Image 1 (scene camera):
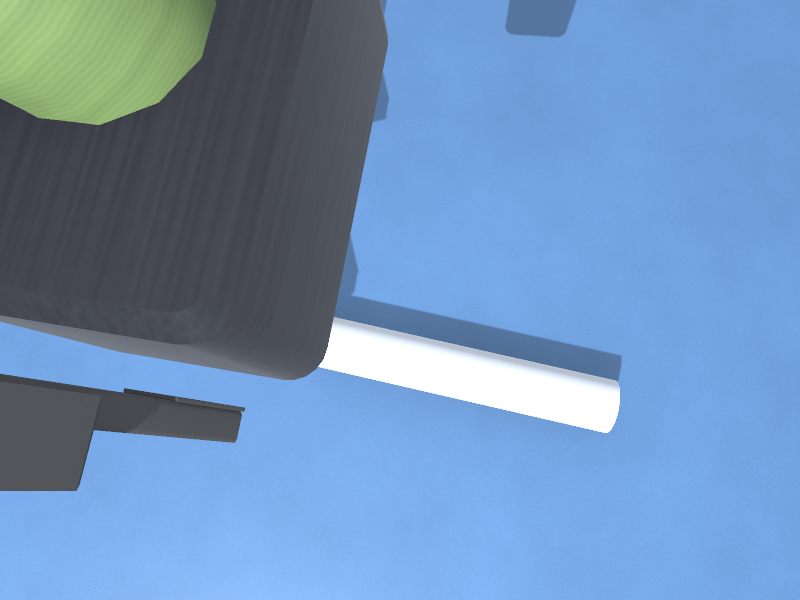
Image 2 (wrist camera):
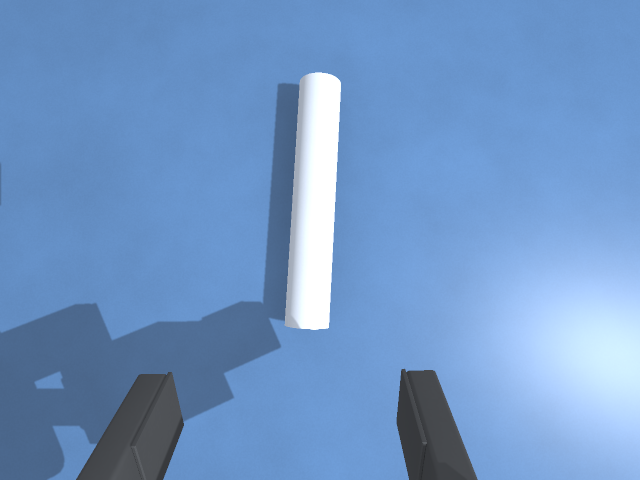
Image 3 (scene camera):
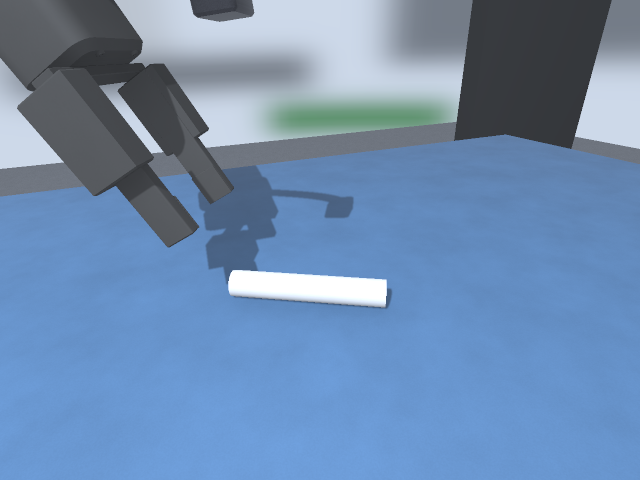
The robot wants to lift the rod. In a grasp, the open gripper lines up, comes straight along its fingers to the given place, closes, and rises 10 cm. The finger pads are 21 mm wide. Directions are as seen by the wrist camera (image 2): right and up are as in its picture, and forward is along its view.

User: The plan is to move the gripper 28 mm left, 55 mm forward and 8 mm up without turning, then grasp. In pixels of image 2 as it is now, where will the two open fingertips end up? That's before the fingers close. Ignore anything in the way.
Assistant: (162, 325) and (307, 323)

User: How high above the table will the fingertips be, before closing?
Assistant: 8 mm

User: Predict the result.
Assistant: A finger hits the rod on the way in.

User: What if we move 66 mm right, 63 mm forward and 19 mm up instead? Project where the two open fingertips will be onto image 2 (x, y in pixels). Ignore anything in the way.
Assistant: (375, 298) and (513, 296)

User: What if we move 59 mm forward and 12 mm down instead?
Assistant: (228, 368) and (370, 366)

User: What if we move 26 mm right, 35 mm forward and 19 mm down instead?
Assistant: (282, 408) and (447, 406)

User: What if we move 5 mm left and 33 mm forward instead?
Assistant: (198, 361) and (366, 359)

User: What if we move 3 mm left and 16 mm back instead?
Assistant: (141, 428) and (401, 424)

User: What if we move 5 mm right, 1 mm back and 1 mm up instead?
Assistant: (196, 396) and (418, 393)
